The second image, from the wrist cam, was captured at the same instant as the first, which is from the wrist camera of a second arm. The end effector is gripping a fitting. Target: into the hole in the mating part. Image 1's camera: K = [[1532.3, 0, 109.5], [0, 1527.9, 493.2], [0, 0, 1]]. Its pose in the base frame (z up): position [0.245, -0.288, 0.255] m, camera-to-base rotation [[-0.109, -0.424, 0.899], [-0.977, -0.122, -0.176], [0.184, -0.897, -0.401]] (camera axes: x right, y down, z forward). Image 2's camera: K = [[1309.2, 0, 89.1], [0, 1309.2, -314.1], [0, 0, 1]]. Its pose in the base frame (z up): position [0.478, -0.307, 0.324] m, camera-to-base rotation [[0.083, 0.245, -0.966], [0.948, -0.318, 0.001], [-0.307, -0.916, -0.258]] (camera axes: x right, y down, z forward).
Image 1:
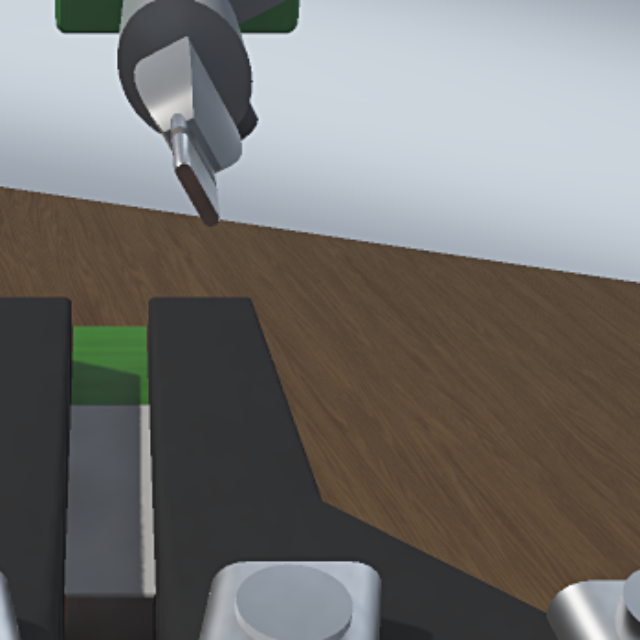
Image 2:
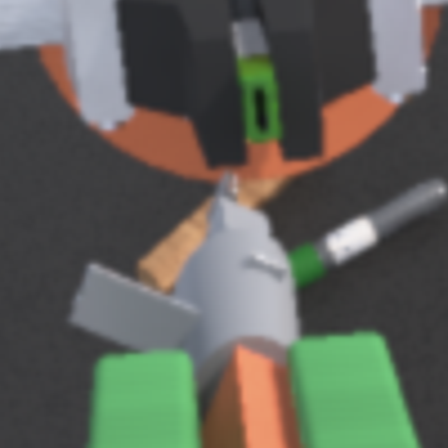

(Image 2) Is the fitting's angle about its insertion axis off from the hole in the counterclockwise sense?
No.

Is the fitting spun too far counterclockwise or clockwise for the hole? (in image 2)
Clockwise

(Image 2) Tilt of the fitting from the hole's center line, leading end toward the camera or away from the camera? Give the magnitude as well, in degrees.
0 degrees

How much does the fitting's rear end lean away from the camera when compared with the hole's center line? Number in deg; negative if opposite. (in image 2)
0

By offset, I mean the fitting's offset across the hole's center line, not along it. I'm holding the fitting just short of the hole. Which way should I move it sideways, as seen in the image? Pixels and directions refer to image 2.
Right.

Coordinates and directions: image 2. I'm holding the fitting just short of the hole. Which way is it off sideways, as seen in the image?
Left.
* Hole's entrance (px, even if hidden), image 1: (110, 385)
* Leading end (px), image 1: (197, 195)
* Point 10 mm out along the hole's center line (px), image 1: (110, 299)
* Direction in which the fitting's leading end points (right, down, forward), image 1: [0.00, 0.62, -0.78]
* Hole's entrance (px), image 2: (260, 109)
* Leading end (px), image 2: (220, 196)
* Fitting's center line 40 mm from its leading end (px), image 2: (245, 408)
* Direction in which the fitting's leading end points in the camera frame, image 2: [0.05, -0.03, 1.00]
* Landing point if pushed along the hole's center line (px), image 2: (211, 114)
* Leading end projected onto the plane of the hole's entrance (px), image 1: (215, 383)
